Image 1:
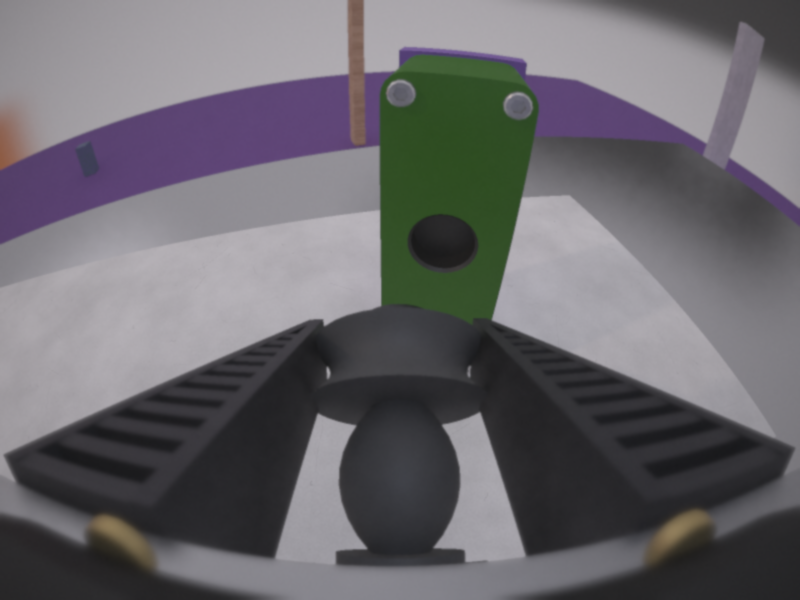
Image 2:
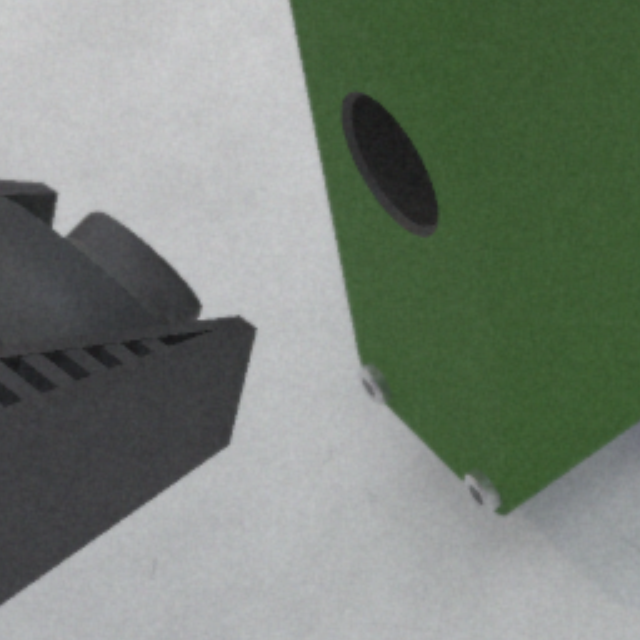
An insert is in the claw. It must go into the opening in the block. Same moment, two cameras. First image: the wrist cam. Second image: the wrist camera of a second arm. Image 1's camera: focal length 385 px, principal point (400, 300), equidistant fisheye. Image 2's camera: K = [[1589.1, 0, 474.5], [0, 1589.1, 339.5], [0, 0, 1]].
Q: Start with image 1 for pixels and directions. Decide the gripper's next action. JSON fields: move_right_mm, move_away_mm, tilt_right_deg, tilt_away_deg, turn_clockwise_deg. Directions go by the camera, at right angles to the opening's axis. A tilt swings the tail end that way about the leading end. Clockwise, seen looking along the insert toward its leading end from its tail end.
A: {"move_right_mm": 8.0, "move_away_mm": -2.2, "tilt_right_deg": -11, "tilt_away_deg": -13, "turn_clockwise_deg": 0}
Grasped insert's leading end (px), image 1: (398, 323)
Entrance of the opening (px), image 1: (442, 245)
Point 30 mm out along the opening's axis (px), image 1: (433, 316)
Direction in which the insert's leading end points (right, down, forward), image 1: [-0.01, -0.84, 0.54]
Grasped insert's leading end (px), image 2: (148, 261)
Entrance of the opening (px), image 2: (388, 165)
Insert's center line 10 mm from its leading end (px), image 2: (93, 318)
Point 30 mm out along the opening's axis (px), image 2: (193, 278)
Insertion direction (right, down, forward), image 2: [0.78, -0.51, 0.36]
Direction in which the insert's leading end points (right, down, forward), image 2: [0.63, -0.73, 0.26]
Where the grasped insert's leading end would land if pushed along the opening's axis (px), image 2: (354, 143)
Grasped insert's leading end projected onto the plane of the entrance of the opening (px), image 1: (415, 246)
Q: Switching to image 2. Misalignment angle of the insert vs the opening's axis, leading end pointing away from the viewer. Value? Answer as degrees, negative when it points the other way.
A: -3.2
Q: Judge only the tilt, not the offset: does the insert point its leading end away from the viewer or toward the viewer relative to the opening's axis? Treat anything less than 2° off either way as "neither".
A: Toward
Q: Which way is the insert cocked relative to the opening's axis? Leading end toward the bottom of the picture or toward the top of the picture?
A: Up
